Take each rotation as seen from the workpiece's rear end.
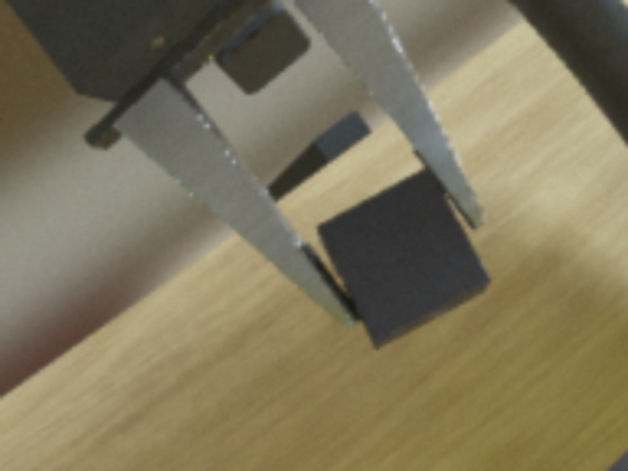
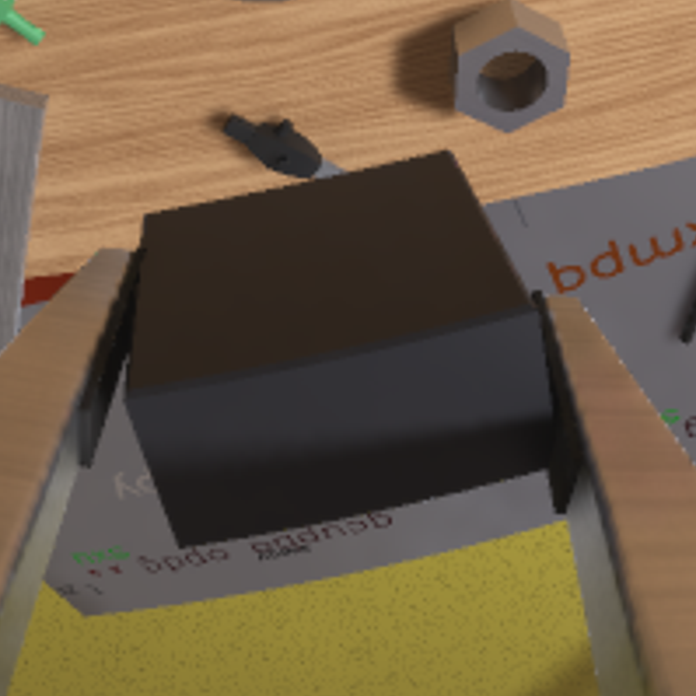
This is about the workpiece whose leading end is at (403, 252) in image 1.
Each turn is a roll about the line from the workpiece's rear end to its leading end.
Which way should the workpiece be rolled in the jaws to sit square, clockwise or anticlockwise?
clockwise
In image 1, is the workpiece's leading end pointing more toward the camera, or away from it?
toward
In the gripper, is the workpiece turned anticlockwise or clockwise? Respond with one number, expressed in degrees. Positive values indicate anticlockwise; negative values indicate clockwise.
7.9
